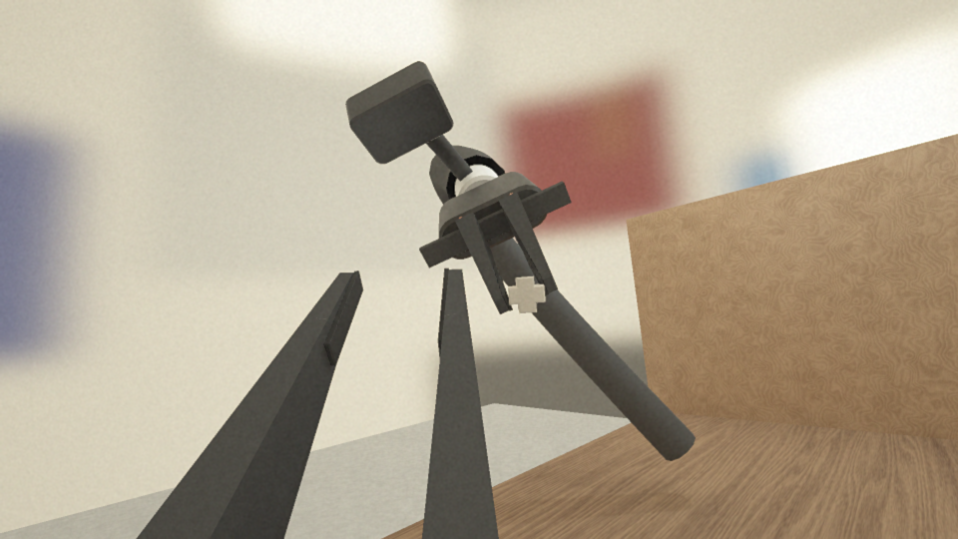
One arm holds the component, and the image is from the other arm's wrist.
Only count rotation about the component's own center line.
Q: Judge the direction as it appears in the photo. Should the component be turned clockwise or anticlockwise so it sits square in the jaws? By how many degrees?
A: anticlockwise, 19.4 degrees
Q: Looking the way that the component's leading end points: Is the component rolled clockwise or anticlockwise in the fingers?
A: anticlockwise
